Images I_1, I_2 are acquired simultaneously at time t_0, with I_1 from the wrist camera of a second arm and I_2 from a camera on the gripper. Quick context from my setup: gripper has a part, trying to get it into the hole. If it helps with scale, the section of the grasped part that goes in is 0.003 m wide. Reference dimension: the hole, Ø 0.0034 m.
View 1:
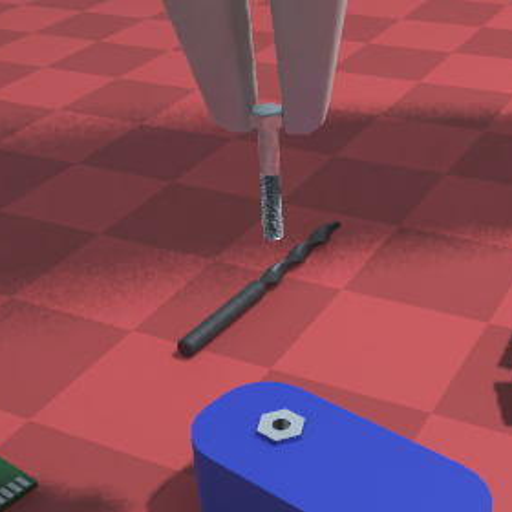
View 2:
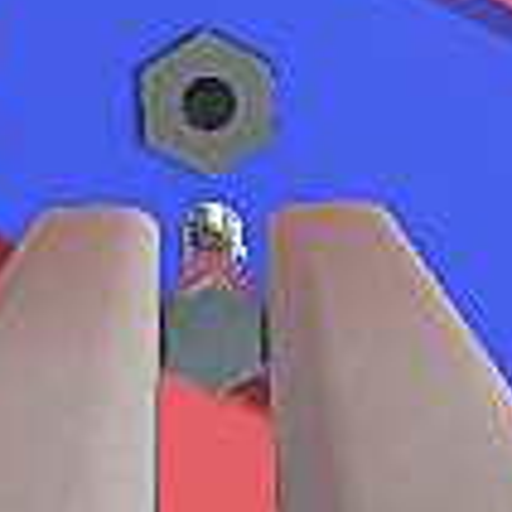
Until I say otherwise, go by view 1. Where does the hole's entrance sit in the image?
[281, 424]
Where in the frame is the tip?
[273, 236]
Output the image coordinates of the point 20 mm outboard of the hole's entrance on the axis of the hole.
[276, 328]
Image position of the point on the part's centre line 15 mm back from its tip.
[268, 139]
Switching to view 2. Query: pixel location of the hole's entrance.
[208, 104]
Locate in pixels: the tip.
[211, 232]
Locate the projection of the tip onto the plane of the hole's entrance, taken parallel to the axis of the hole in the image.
[208, 90]
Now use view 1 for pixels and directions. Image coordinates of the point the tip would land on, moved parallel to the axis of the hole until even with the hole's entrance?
[282, 421]
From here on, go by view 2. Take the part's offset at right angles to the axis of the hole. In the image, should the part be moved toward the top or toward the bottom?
Bottom
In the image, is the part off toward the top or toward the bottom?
Top
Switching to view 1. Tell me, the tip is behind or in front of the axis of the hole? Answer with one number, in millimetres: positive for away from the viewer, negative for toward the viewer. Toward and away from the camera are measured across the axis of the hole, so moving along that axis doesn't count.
0.8
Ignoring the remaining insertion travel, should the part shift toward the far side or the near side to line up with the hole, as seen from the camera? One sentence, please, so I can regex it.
It should shift toward the near side.
